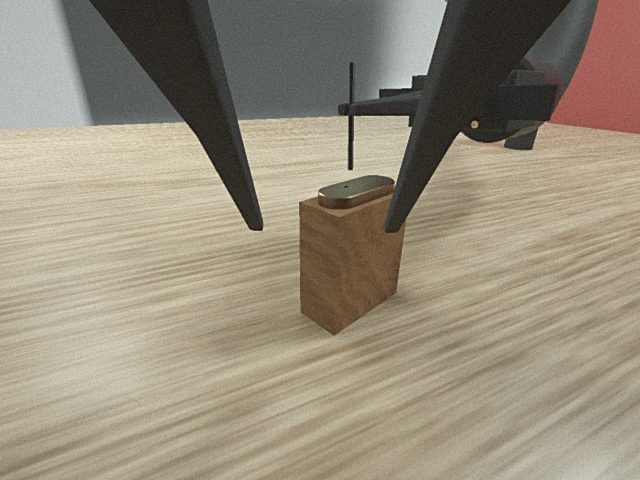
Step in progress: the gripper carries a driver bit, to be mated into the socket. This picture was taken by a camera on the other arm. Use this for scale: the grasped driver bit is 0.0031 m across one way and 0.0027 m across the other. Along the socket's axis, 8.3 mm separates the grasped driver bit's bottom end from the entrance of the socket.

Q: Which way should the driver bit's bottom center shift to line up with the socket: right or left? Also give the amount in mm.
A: Left, 1.7 mm
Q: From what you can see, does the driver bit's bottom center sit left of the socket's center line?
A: No
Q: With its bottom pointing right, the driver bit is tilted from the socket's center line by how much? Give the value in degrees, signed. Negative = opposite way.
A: +2.3
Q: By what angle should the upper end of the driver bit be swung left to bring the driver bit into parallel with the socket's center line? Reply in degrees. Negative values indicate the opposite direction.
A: -2.3
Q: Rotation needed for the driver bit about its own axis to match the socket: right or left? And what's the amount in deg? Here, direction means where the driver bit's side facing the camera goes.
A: Hard to tell from this view: somewhere between 65.0° left and 14.0° right. A closer look or another angle would help.
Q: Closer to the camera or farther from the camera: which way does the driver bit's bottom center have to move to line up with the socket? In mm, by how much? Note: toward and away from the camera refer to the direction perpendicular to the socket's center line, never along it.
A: Closer, 2.0 mm
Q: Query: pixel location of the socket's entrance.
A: (346, 186)
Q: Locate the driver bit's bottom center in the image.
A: (350, 170)
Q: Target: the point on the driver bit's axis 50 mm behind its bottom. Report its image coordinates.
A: (351, 63)
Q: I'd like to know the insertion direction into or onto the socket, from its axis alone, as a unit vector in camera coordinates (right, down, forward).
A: [-0.02, 0.90, 0.44]
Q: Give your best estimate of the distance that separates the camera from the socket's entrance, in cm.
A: 18.3 cm
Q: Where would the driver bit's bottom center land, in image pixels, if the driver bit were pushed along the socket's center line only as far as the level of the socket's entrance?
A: (349, 185)
